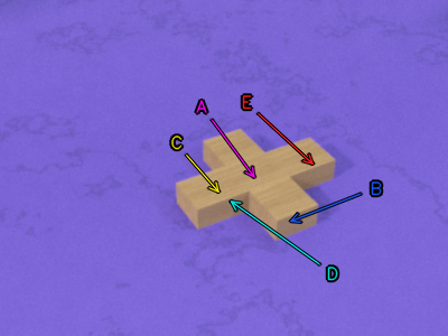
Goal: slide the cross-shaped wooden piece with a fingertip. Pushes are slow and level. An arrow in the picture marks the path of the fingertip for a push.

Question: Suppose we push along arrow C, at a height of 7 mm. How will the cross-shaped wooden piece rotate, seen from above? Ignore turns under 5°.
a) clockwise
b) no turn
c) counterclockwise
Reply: c
